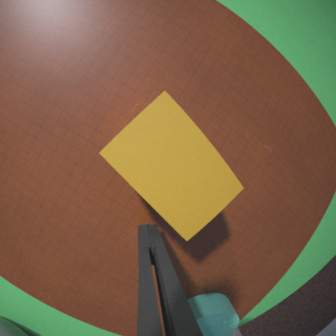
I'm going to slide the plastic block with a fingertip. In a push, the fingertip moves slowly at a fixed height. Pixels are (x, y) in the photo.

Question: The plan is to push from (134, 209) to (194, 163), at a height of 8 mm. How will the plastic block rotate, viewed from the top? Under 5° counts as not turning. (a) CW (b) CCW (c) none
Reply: b
